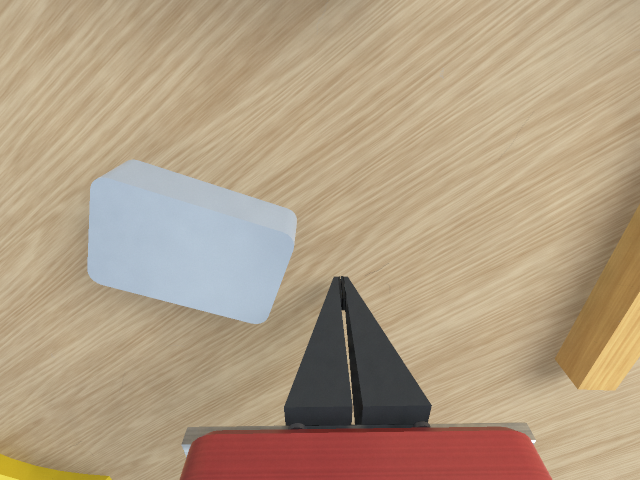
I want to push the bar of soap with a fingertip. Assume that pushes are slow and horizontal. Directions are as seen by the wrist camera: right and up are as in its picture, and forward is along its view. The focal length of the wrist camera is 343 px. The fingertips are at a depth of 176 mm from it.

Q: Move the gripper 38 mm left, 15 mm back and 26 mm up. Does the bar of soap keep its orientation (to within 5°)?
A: No

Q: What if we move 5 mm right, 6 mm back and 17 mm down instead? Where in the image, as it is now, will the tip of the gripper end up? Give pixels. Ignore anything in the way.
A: (351, 317)
